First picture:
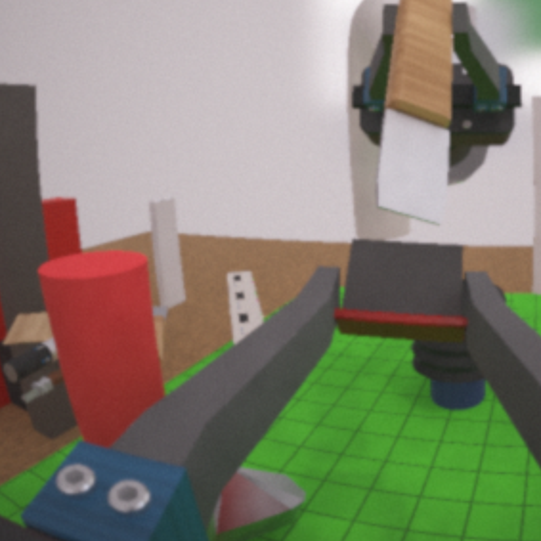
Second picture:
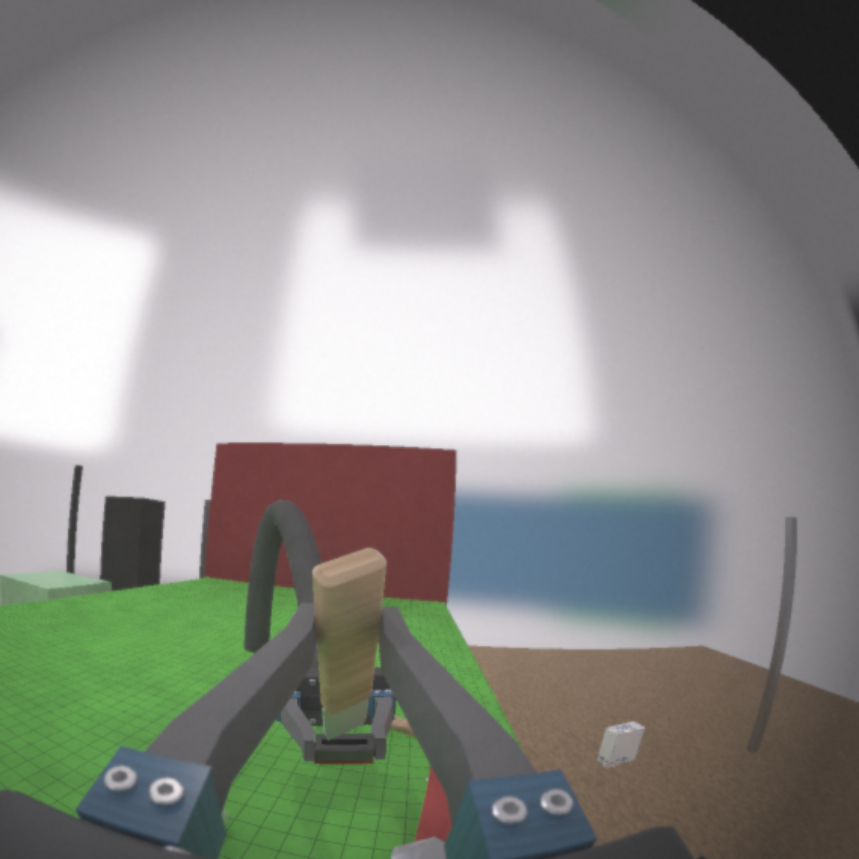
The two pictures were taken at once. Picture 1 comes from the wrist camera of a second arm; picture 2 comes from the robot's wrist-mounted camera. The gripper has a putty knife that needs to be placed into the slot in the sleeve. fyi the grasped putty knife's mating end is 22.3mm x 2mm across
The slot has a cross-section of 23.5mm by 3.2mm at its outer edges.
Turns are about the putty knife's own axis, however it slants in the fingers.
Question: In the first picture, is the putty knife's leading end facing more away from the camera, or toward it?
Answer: toward

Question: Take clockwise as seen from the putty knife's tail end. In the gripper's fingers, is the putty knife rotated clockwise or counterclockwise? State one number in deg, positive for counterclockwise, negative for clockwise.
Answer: 31

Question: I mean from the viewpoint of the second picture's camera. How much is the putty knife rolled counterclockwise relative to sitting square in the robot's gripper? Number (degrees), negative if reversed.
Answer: 31

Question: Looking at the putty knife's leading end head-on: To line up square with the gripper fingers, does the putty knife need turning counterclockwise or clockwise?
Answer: counterclockwise
